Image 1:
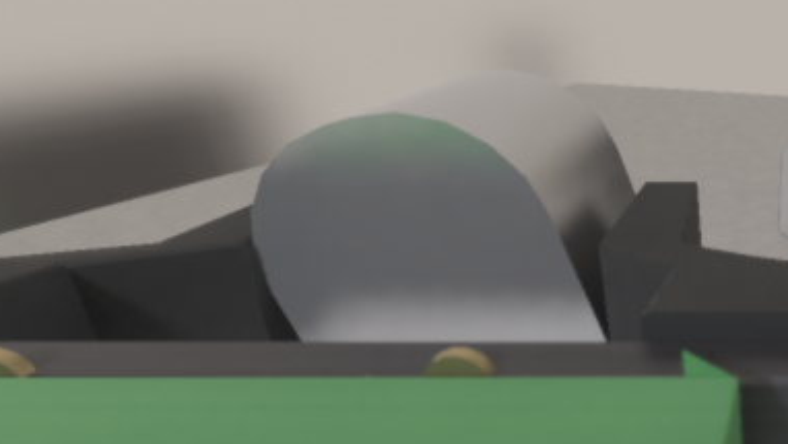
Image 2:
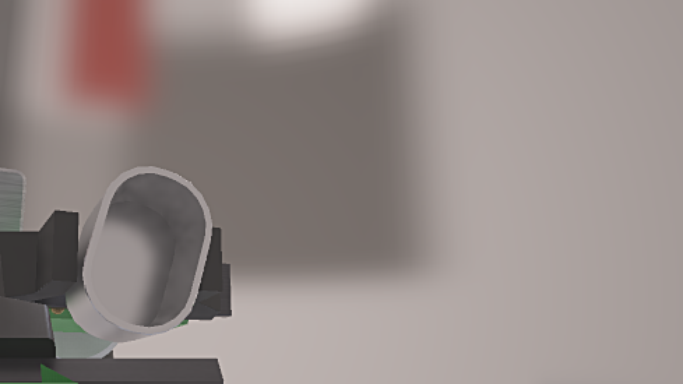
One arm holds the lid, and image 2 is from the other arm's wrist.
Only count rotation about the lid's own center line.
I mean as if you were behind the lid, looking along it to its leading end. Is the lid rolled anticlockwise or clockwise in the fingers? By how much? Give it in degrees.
16° anticlockwise
